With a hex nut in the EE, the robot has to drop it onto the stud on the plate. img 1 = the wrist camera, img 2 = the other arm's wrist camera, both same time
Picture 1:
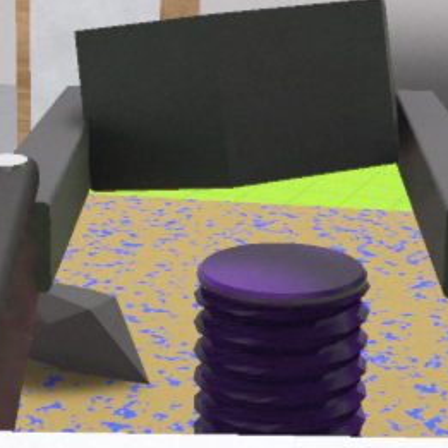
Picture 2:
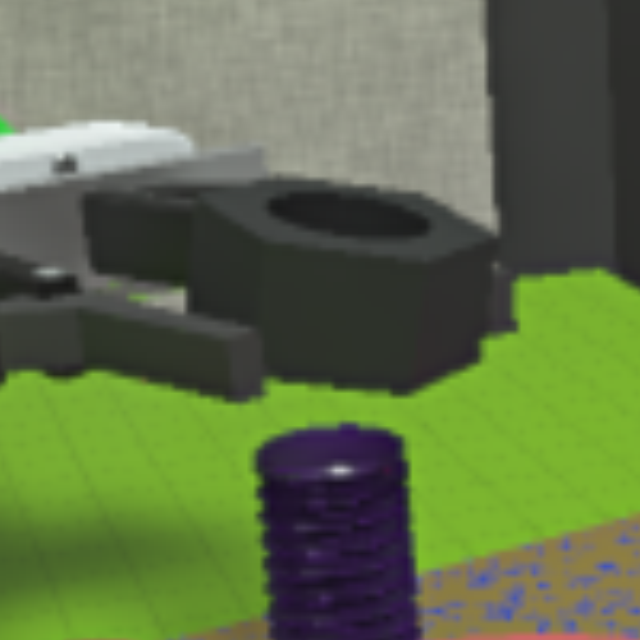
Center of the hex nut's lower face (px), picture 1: (253, 169)
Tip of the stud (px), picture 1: (282, 266)
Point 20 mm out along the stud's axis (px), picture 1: (285, 121)
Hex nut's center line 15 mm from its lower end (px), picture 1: (241, 55)
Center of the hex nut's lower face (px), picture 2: (334, 346)
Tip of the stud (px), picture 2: (329, 446)
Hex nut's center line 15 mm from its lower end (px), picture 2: (345, 250)
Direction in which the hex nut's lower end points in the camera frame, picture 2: [-0.17, 0.93, 0.34]
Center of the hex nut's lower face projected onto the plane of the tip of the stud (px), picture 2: (341, 435)
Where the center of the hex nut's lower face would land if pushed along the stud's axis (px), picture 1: (251, 272)

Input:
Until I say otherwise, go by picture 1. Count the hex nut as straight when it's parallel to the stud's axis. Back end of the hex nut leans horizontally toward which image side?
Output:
Left

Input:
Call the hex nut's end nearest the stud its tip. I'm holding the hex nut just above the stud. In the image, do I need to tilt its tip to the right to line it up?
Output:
No

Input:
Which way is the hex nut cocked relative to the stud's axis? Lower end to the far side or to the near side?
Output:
Near side

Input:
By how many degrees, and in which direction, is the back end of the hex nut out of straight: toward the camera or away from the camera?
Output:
9°, away from the camera

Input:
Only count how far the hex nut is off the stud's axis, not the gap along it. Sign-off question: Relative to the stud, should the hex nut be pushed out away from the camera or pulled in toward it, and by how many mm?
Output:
Out away from the camera, 2.8 mm

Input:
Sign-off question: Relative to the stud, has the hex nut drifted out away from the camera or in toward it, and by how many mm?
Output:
In toward the camera, 2.8 mm

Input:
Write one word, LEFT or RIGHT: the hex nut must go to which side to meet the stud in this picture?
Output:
RIGHT

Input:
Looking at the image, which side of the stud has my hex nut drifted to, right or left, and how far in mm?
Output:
Left, 4.1 mm
